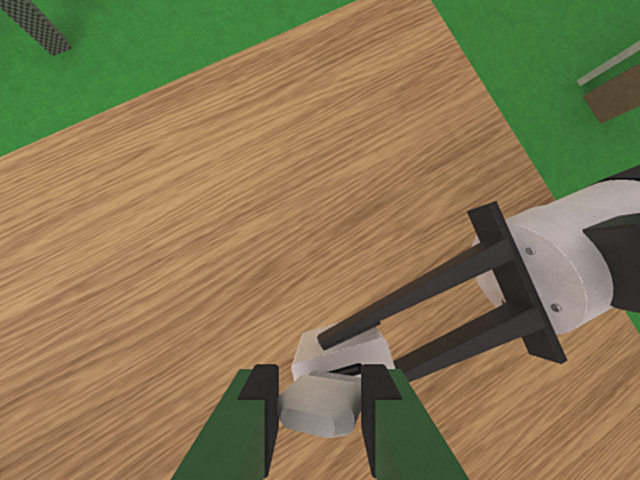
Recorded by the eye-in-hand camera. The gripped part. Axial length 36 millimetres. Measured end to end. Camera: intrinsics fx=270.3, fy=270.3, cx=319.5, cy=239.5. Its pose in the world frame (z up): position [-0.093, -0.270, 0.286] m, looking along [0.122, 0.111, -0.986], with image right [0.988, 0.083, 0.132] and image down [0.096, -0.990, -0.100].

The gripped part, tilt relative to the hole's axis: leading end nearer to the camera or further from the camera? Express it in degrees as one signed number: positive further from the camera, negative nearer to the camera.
2
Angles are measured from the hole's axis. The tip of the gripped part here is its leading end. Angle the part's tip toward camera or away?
toward
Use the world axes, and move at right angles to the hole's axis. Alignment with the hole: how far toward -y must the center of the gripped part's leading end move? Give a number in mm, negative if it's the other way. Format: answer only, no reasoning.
-0.1
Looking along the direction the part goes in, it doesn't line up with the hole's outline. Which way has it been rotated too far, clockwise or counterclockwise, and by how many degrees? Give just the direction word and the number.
clockwise 16
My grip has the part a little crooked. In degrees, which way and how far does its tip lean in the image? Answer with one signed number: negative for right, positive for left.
-19°
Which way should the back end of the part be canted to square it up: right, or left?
It should be canted right.
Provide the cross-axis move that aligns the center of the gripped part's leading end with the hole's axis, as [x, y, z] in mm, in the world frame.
[-0.1, 0.1, 0.0]
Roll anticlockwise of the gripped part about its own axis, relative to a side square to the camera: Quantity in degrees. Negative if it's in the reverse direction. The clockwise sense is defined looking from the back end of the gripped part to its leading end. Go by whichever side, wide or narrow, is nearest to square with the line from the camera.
35
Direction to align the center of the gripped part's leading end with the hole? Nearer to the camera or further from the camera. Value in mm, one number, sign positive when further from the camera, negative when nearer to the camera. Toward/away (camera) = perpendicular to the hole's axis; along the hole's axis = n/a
-0.1
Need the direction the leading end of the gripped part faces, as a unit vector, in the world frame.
[0.46, 0.06, -0.88]
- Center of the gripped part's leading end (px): [337, 379]
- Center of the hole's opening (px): [336, 375]
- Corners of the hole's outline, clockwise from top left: [308, 377], [362, 361], [365, 372], [311, 388]
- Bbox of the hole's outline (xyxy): [308, 361, 365, 388]
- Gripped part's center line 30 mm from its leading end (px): [313, 413]
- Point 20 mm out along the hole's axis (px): [338, 395]
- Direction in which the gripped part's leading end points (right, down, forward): [0.35, 0.08, 0.94]
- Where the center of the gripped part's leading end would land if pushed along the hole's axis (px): [336, 375]
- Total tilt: 19°
